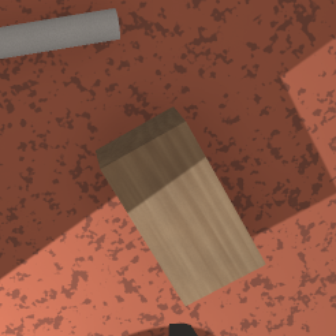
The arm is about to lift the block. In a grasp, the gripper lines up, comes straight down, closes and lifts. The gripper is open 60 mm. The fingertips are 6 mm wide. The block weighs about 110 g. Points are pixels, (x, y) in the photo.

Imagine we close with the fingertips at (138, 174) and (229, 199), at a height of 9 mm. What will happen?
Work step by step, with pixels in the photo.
Way in: a finger hits the block at (137, 190).
Answer: A finger hits the block on the way in.
